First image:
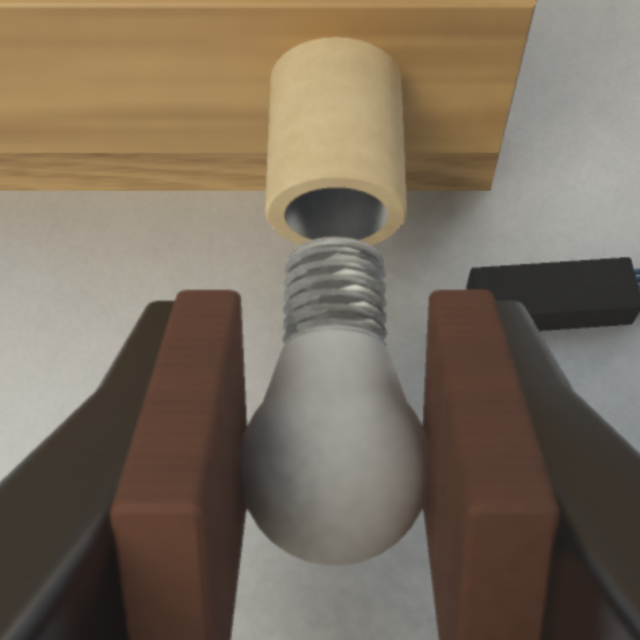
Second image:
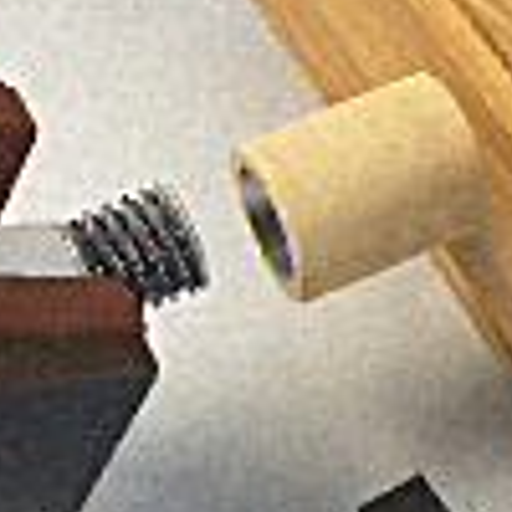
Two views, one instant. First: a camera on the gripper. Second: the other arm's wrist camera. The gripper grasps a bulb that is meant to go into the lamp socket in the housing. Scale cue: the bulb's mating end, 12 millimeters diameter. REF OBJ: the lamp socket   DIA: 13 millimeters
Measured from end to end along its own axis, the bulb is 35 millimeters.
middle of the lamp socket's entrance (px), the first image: (336, 216)
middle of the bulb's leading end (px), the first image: (334, 260)
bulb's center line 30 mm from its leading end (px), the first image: (334, 512)
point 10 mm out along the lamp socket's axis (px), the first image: (336, 286)
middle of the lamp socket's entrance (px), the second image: (266, 226)
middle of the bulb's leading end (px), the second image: (186, 234)
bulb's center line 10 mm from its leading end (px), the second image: (94, 271)
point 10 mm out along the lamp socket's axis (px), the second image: (178, 262)
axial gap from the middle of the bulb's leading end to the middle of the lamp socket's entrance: 8.5 mm
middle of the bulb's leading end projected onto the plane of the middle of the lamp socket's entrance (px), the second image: (263, 203)
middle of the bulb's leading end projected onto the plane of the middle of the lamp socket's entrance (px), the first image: (334, 200)
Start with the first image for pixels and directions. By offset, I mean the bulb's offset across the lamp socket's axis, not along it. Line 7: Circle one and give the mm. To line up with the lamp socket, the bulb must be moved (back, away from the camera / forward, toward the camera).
Back, away from the camera, 3.5 mm
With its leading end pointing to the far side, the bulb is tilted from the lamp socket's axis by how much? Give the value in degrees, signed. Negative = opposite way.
0
